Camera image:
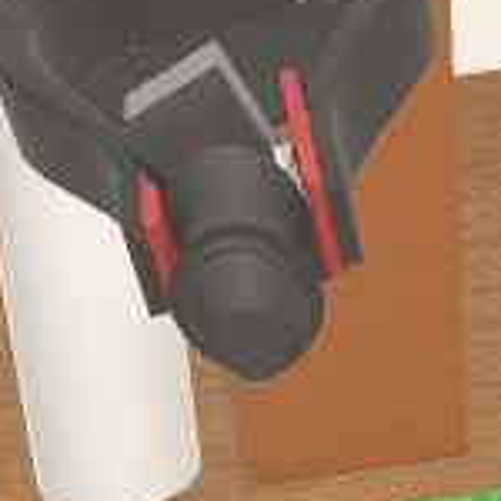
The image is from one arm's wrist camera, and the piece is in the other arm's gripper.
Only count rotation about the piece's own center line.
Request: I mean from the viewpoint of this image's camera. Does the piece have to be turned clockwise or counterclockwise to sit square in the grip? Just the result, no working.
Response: clockwise
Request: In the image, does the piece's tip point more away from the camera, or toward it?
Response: toward
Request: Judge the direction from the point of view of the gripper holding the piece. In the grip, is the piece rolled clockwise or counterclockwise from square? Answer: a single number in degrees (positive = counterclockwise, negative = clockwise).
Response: -17
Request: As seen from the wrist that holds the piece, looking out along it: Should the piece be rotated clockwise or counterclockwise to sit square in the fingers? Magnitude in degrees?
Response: counterclockwise, 17 deg
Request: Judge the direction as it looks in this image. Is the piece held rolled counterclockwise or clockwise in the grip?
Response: counterclockwise
